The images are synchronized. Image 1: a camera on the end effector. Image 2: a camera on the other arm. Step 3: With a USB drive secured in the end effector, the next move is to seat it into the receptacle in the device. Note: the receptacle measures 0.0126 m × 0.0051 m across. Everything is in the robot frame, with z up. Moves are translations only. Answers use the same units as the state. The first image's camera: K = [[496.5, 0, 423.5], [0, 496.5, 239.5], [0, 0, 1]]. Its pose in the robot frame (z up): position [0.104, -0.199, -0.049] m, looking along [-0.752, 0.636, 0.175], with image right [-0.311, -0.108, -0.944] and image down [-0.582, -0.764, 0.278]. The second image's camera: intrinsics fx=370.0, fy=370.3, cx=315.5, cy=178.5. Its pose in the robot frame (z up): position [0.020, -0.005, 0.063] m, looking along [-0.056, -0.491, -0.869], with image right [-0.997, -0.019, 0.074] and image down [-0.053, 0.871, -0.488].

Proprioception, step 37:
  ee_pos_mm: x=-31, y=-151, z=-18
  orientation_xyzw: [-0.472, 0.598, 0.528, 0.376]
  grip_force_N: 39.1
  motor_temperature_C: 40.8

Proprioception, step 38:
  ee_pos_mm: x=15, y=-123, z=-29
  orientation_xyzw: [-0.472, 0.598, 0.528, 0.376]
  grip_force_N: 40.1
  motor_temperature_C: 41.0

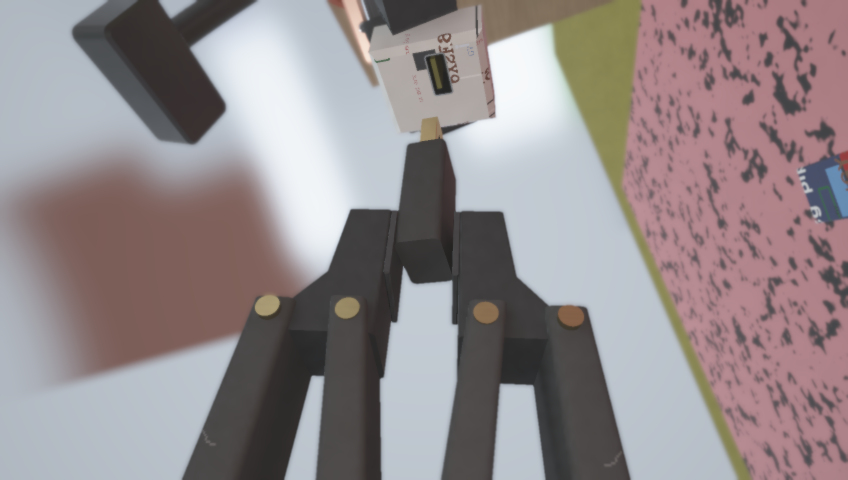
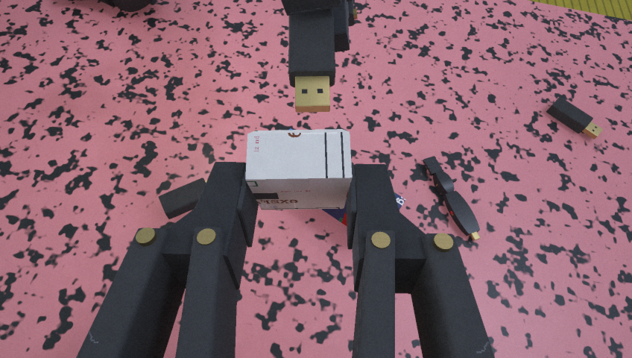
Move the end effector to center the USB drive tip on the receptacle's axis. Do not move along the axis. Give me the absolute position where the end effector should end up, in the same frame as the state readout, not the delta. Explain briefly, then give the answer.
Now at x=15, y=-123, z=-29
Move by x=9, y=0, z=-3
x: 15 + 9 = 24
y: -123 + 0 = -123
z: -29 - 3 = -32
=> x=24, y=-123, z=-32
